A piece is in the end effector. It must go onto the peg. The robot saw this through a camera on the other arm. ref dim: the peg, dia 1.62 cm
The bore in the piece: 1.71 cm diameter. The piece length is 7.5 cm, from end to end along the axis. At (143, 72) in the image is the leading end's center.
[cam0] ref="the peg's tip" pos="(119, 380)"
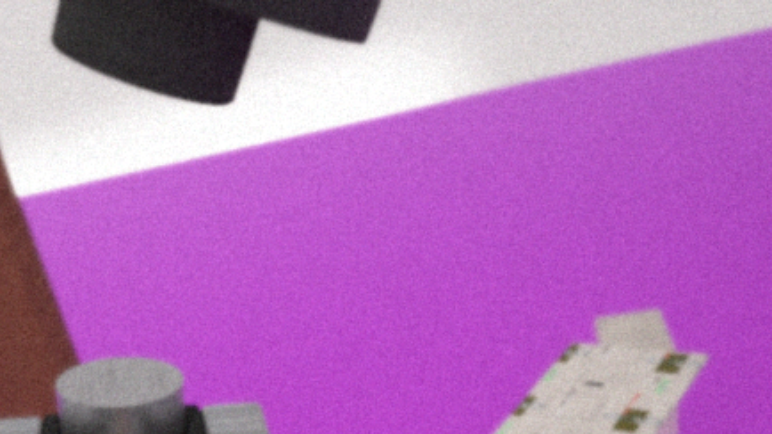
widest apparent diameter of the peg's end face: 128 px
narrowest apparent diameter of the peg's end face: 49 px
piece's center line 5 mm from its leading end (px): (156, 23)
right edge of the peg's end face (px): (183, 377)
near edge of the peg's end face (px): (120, 406)
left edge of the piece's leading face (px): (49, 42)
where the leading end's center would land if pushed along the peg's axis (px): (157, 378)
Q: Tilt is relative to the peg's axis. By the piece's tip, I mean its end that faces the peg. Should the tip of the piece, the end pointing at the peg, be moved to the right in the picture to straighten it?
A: Yes
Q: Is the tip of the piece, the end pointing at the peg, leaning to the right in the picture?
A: No
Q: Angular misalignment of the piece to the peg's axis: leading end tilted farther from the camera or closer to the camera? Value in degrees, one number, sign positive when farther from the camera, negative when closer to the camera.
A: 4.3
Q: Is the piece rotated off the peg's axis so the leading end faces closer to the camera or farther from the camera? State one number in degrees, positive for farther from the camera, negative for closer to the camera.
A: 4.3
